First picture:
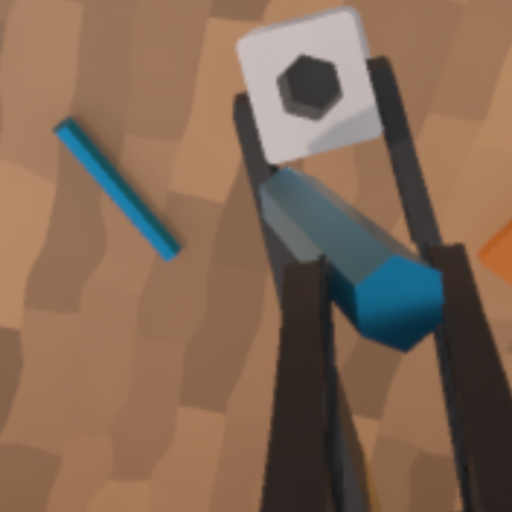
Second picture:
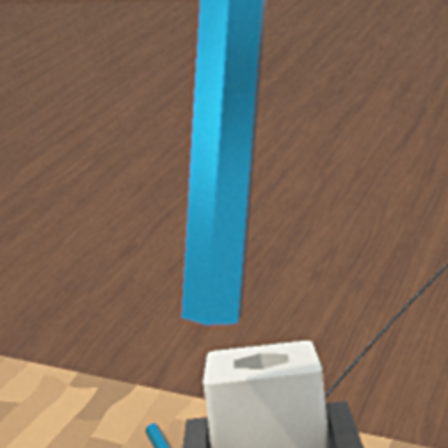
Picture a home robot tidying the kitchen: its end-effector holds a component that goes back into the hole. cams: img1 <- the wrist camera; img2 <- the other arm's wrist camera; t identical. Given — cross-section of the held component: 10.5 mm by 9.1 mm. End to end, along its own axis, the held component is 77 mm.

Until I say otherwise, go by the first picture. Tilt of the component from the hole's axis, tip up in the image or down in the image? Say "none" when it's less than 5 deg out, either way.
none
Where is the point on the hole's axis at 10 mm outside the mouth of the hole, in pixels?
[307, 90]
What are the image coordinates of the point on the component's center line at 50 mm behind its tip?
[349, 254]
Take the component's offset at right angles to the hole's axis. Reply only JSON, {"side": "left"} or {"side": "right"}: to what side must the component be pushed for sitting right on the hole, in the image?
{"side": "right"}
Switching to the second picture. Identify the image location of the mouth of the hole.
[261, 360]
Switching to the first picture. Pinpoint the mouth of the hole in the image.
[309, 87]
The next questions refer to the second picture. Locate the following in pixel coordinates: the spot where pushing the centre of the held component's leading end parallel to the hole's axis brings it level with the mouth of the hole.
[221, 390]
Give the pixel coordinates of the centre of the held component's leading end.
[212, 316]
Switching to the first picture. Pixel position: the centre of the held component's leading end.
[289, 197]
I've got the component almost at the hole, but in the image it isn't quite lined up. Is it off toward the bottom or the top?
bottom
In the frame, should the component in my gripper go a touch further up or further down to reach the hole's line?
up
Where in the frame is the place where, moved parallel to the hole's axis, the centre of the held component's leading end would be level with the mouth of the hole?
[292, 187]
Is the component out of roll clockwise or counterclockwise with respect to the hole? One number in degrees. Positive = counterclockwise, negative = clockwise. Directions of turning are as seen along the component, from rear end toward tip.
-8
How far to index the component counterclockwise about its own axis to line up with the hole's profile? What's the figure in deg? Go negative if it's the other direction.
8
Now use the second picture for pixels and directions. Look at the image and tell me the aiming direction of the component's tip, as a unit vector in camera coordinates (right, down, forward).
[-0.08, 0.97, 0.23]
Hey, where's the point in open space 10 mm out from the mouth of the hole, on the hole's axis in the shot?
[255, 308]
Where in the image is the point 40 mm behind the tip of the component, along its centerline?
[229, 62]
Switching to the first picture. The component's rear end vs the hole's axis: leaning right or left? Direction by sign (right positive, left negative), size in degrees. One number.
11
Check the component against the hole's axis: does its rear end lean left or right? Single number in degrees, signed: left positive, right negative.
-11
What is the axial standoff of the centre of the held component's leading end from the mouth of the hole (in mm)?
12.7 mm
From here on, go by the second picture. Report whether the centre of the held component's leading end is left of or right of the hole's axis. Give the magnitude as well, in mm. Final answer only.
Left, 7.6 mm
